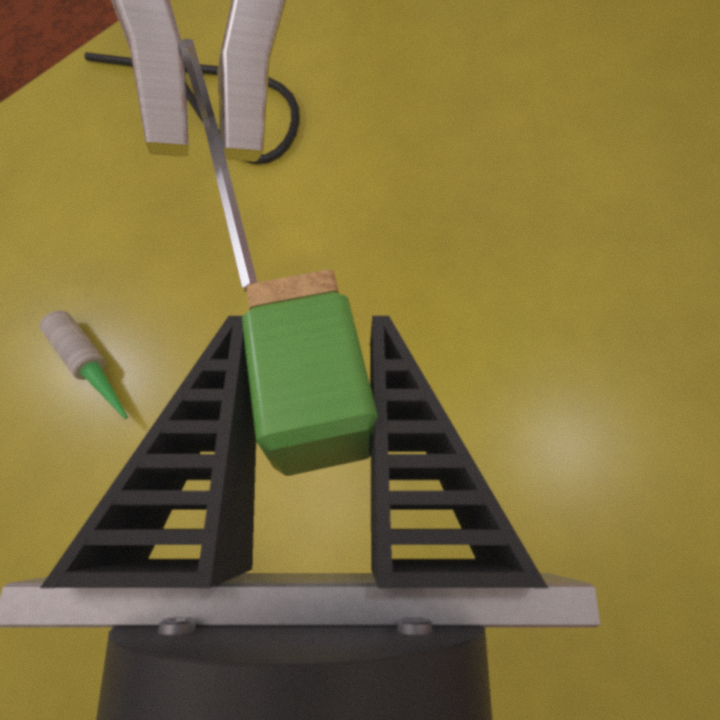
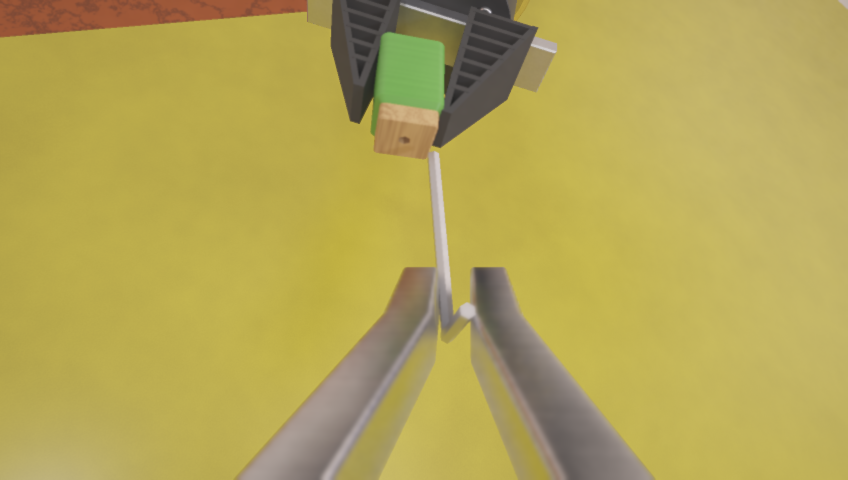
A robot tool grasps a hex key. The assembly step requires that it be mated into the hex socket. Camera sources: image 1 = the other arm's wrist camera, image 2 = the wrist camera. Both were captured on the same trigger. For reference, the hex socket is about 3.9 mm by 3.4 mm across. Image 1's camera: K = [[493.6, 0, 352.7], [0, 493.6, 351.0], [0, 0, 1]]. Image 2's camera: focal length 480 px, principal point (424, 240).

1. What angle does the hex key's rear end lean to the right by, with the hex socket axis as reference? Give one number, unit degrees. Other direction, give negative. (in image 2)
+5
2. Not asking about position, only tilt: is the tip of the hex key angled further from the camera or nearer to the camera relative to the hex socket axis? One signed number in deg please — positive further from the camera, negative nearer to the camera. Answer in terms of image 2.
+1
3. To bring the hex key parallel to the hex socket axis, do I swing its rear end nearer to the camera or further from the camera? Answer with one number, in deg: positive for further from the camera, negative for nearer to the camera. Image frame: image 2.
+1
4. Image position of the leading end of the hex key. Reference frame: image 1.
(251, 288)
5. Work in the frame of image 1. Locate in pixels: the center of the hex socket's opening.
(295, 301)
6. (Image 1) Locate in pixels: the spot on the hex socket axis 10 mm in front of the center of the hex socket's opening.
(288, 263)
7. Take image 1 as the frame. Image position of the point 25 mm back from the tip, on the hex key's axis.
(229, 200)
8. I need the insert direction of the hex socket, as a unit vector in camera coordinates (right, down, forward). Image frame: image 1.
[0.20, 0.86, -0.47]
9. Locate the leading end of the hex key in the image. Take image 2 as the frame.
(432, 154)
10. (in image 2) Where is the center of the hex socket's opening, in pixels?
(404, 140)
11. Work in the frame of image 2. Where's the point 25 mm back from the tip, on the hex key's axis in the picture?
(439, 229)
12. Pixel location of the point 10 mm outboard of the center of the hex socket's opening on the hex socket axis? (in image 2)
(402, 168)
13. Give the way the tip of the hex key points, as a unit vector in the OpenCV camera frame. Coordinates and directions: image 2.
[-0.06, -0.90, 0.44]
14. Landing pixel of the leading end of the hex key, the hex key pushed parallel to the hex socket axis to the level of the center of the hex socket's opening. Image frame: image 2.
(433, 141)
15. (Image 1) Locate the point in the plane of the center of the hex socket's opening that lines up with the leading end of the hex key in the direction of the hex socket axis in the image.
(253, 305)
